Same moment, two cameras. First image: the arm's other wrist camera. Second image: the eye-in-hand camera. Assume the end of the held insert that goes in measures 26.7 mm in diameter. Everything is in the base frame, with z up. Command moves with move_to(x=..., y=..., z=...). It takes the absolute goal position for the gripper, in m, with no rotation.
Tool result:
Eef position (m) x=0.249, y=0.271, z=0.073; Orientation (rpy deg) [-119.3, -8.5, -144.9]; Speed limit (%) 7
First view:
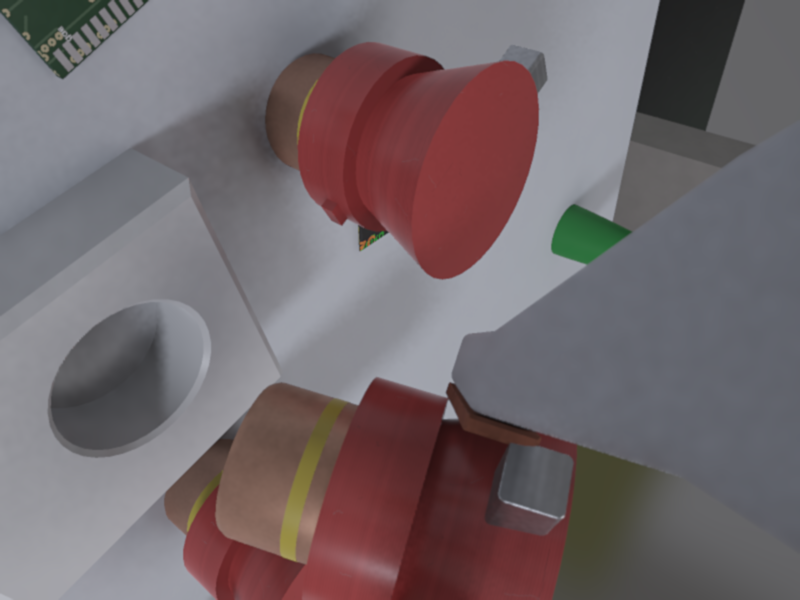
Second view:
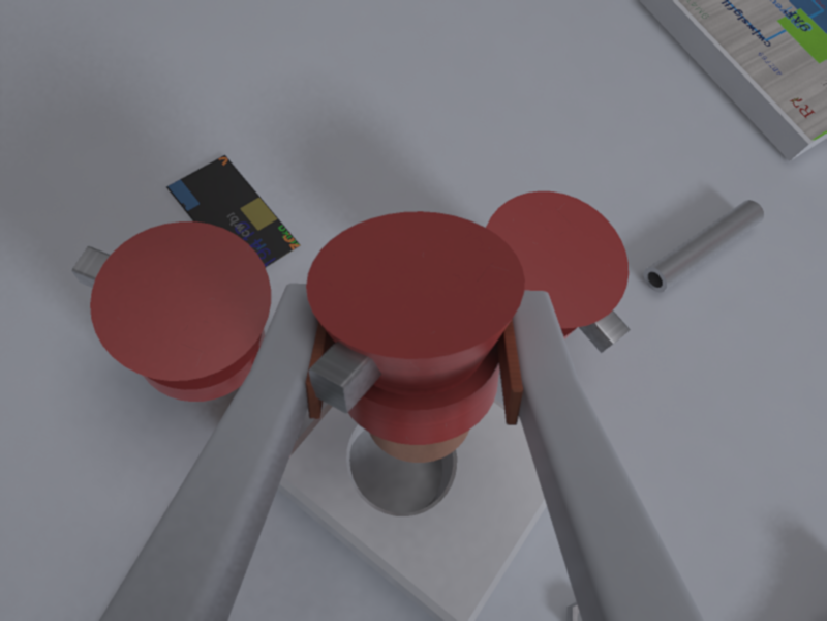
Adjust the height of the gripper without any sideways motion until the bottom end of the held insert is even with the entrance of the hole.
move_to(x=0.249, y=0.271, z=0.046)
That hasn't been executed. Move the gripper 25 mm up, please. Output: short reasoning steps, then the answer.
Now at x=0.249, y=0.271, z=0.073
Move by x=0.000, y=0.000, z=0.025
x: 0.249 + 0.000 = 0.249
y: 0.271 + 0.000 = 0.271
z: 0.073 + 0.025 = 0.098
Final answer: move_to(x=0.249, y=0.271, z=0.098)
